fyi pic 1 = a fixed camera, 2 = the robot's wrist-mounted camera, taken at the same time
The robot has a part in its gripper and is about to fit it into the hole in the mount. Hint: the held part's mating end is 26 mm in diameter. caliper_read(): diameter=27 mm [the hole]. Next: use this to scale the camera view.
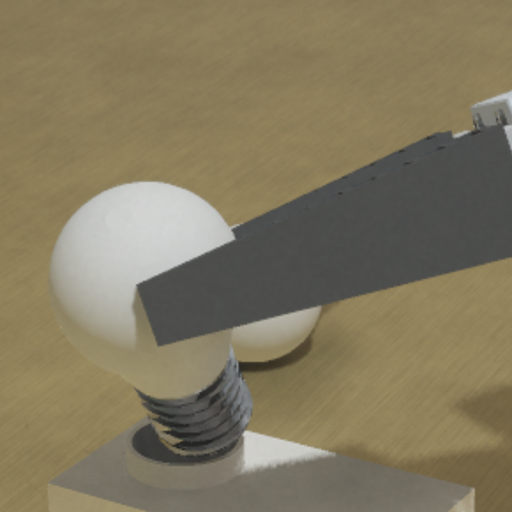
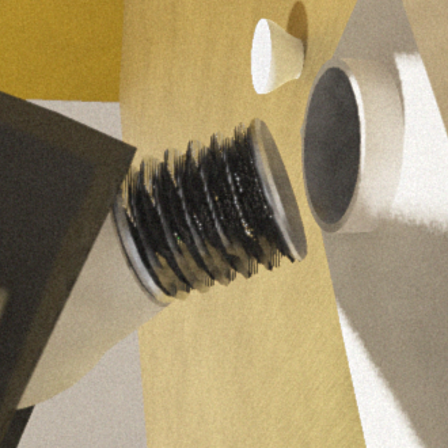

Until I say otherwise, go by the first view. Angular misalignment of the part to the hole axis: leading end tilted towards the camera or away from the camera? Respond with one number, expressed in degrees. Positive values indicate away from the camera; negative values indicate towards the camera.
27

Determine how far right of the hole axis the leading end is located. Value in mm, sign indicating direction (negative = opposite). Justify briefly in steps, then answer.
Leading end at x=204, y=417, hole at x=184, y=439
Gap along the axis ≈ 8.8 mm
Pushed straight in, it lands at x=205, y=448
Its miss has a component of 19.8 px right
Scale that way ≈ 3.98 px/mm
Offset = 19.8 / 3.98 = 5.0 mm
So: 5.0

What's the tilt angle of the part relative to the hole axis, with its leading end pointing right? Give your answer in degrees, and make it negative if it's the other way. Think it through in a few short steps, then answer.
Leading end at x=204, y=417
50 mm back along its center line: x=151, y=292
If it were straight, that would be at x=198, y=228
The difference has a component of 49.4 px left
At about 4.27 px/mm, that's 49.4 / 4.27 = 11.6 mm
Its back end leans asin(11.6 / 50) = 13° that way, so its leading end points right
So: 13

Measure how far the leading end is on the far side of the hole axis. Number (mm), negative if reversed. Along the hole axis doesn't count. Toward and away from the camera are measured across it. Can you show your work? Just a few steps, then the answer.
The first view: leading end at x=204, y=417, hole at x=184, y=439
The second view: leading end at x=284, y=187, hole at x=329, y=146
Let g be the gap along the axis, d the offset away from the first view's camera, and s the offset to the right in the first view
s ≈ 5.0 mm
In the first view it looks 5.4 mm out along the axis: 0.9 g + 0.44 d = 5.4
In the second view it looks 6.9 mm across the axis (down is positive): -0.94 d + 0.34 s = 6.9
Solving: g = 8.7 mm, d = -5.5 mm
So: -5.5
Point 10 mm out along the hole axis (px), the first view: x=183, y=403
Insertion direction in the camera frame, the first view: [0.08, 0.88, 0.47]
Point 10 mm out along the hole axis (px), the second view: x=274, y=145
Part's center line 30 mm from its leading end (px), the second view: x=123, y=242
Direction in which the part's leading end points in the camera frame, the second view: [0.94, -0.31, -0.16]
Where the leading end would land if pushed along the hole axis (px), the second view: x=334, y=187

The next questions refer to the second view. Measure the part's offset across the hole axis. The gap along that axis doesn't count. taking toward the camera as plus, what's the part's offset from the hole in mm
+2.6 mm

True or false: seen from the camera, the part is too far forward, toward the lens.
True
